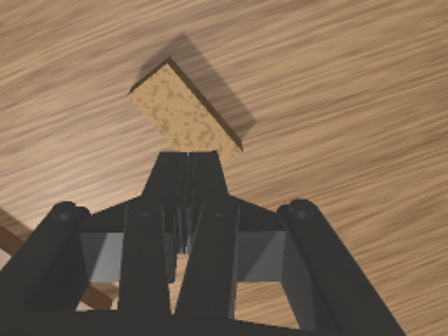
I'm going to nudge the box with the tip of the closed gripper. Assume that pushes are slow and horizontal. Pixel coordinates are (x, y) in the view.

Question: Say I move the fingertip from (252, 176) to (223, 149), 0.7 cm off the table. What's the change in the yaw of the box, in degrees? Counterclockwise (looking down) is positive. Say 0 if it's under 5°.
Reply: 0
